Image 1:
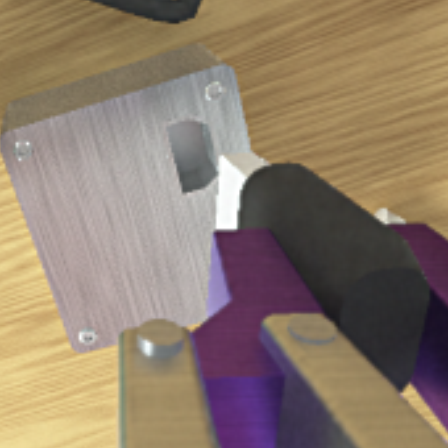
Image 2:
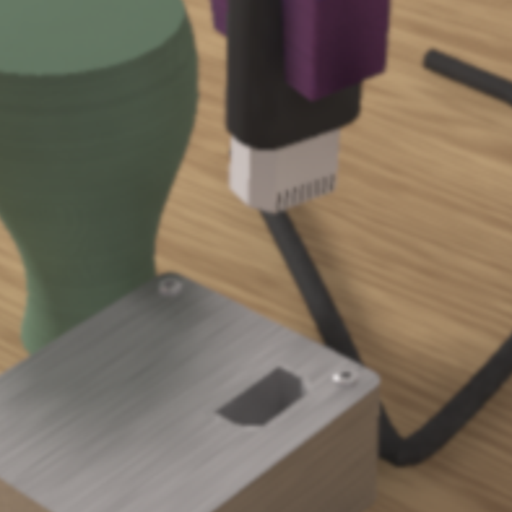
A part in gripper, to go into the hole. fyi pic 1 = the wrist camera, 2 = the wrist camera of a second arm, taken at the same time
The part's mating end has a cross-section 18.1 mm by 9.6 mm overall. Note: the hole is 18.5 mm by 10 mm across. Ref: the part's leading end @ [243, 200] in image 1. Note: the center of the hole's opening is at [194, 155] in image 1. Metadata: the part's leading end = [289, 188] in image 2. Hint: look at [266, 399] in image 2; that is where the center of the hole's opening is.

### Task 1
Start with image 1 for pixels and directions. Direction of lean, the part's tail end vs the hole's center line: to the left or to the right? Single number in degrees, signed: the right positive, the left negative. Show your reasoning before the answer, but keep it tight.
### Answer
Tip at [243, 200]
30 mm back along its center line: [318, 278]
If it were straight, that would be at [299, 281]
The difference has a component of 18.8 px to the right
At about 7.17 px/mm, that's 18.8 / 7.17 = 2.6 mm
Its tail end leans asin(2.6 / 30) = 5° that way, so its tip points to the left
=> 5
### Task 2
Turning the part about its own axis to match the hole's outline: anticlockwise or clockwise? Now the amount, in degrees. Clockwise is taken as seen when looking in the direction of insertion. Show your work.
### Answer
Across its tip, its midline runs from [217, 202] to [269, 198]
Matched to the hole, that would run from [217, 208] to [269, 192]
So it's rolled about 16° clockwise
=> 16° anticlockwise
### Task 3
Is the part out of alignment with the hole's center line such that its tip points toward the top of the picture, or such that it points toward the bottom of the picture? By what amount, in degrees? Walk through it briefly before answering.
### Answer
Tip at [243, 200]
30 mm back along its center line: [318, 278]
If it were straight, that would be at [299, 281]
The difference has a component of 3.1 px toward the top of the picture
At about 6.37 px/mm, that's 3.1 / 6.37 = 0.5 mm
Its tail end leans asin(0.5 / 30) = 1° that way, so its tip points toward the bottom of the picture
=> 1° down
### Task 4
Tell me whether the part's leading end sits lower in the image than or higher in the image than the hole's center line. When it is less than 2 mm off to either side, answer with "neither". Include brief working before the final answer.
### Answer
Tip at [243, 200], hole at [194, 155]
Gap along the axis ≈ 44.0 mm
Pushed straight in, it lands at [195, 131]
Its miss has a component of 24.1 px toward the top of the picture
Scale that way ≈ 3.97 px/mm
Offset = 24.1 / 3.97 = 6.1 mm
=> Higher
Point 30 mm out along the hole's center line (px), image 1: [222, 201]
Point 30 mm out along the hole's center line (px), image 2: [261, 267]
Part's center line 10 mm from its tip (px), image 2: [292, 139]
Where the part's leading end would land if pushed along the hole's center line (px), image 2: [292, 388]
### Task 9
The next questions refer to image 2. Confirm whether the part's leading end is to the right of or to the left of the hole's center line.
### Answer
Right
